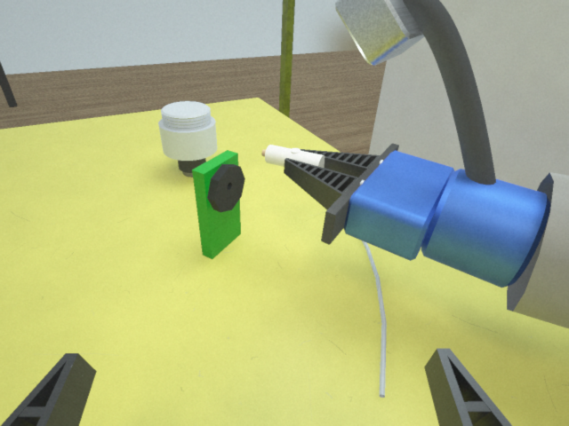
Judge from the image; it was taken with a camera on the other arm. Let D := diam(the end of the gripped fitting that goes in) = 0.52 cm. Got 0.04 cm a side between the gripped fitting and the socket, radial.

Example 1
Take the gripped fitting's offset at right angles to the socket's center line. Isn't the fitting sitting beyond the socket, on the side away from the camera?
Yes

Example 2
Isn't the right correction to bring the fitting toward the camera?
Yes

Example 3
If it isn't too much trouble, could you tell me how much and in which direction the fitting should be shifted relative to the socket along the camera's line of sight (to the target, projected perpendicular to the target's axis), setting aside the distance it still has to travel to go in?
8.2 mm toward the camera

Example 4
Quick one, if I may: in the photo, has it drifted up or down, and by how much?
Up, 31.2 mm

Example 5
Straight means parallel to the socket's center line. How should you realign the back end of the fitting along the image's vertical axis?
Tilt it down

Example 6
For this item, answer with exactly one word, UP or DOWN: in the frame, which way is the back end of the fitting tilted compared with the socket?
UP

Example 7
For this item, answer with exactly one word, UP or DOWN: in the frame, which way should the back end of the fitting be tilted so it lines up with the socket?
DOWN
